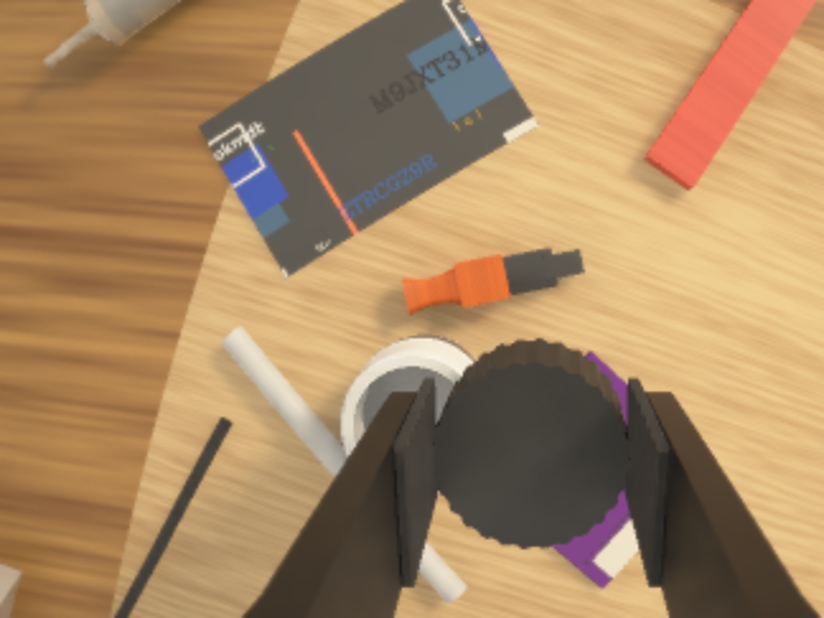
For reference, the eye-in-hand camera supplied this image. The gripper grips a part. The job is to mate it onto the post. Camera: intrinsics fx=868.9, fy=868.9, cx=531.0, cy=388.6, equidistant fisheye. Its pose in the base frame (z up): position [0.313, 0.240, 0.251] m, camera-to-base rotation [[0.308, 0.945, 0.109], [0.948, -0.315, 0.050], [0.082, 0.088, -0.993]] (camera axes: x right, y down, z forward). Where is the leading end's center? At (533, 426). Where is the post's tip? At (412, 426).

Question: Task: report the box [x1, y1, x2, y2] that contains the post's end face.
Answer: [343, 356, 482, 495]
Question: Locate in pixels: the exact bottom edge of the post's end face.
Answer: (413, 495)
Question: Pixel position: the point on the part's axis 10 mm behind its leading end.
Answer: (532, 442)
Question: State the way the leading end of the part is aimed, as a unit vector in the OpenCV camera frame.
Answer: [0.04, -0.27, 0.96]
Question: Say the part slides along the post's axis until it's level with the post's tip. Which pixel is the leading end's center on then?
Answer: (532, 423)
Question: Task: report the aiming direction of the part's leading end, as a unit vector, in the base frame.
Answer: [-0.14, 0.17, -0.98]
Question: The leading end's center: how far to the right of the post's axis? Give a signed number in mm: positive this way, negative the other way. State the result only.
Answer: 24.9
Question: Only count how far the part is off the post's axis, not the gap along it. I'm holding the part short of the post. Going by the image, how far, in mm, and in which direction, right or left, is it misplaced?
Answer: 24.9 mm, right
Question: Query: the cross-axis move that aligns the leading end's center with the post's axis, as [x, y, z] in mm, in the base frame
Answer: [-7.4, -23.7, 0.0]
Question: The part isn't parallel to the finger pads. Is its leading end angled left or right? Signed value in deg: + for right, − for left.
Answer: 2
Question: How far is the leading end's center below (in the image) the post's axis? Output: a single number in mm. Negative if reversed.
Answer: -0.3
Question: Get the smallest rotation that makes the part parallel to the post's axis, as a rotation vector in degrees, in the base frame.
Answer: [-10, -8, 0]
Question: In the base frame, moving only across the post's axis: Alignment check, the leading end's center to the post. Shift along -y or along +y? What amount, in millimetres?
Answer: -y, 23.7 mm
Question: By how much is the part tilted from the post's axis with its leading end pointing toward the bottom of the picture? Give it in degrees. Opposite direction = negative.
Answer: -11
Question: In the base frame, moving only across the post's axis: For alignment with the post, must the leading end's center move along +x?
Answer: no
